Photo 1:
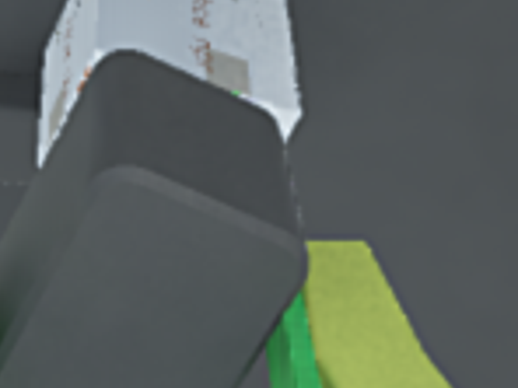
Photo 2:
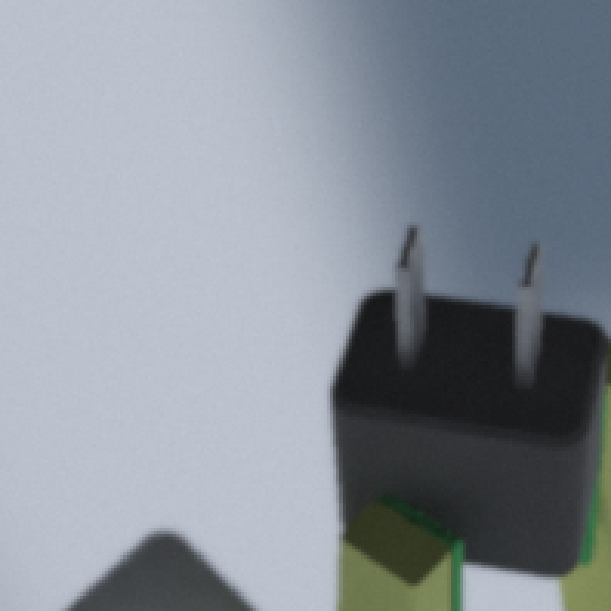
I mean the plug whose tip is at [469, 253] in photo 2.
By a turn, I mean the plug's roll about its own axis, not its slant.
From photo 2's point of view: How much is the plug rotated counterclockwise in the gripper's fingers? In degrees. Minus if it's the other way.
26
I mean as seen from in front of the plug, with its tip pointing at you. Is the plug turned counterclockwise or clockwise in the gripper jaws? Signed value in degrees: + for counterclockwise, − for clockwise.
26
